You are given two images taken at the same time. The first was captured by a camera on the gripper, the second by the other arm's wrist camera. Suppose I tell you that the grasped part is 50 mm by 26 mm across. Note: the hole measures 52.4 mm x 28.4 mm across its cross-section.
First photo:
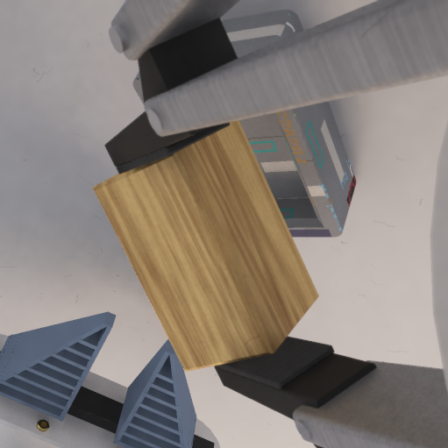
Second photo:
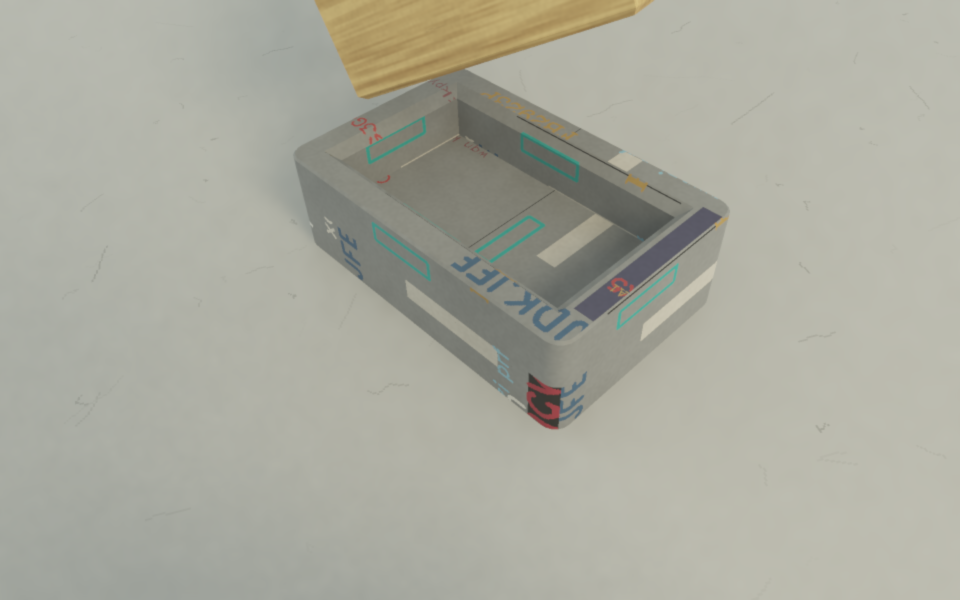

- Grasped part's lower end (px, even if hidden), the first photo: [238, 221]
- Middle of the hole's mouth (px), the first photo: [242, 163]
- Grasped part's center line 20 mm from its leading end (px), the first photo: [202, 251]
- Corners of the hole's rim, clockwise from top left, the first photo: [161, 97], [257, 86], [316, 223], [231, 224]
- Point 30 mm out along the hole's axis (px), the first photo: [209, 246]
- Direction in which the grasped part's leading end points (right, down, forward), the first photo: [0.48, -0.39, 0.78]
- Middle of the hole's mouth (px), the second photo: [499, 177]
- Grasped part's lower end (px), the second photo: [522, 37]
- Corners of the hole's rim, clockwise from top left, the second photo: [339, 151], [456, 89], [676, 207], [557, 298]
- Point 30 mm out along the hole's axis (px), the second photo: [496, 7]
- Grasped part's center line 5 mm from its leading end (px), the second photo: [511, 5]
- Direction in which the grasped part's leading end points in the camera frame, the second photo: [0.37, 0.85, 0.38]
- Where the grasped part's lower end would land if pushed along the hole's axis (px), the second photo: [521, 158]
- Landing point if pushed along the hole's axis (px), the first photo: [262, 159]
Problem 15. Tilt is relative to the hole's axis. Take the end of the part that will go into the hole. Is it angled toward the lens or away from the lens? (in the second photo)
Toward the lens
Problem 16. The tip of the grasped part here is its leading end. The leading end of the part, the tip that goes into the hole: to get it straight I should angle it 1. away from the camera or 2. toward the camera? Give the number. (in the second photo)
1
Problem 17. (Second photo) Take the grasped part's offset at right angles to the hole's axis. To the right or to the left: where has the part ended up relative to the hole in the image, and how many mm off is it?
To the right, 4 mm
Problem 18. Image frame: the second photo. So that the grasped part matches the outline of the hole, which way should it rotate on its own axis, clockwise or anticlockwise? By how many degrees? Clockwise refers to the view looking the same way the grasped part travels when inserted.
17° clockwise
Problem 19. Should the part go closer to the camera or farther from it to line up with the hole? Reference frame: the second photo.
Closer
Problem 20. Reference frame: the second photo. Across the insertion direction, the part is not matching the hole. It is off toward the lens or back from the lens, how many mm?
Back from the lens, 5 mm.
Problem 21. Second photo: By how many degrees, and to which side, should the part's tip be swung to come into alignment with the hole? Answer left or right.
20 degrees, left
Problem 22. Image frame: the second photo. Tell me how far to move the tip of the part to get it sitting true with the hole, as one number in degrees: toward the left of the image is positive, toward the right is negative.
20°
